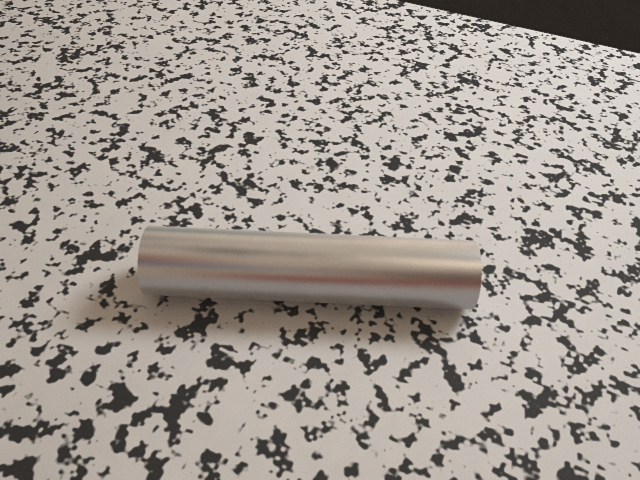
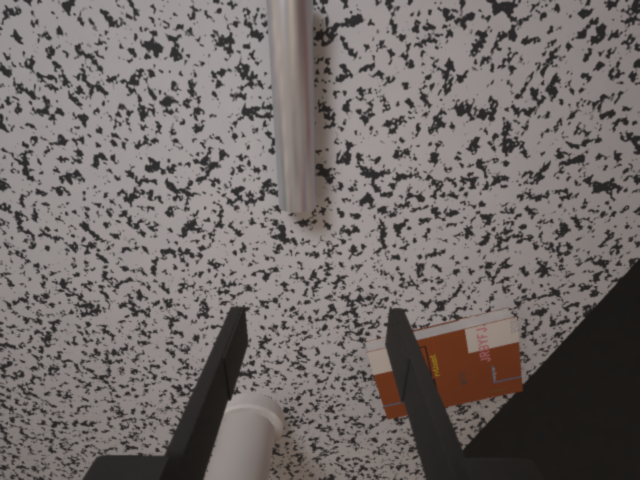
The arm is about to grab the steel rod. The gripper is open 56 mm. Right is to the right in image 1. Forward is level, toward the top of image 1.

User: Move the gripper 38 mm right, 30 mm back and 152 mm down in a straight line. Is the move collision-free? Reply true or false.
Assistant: true
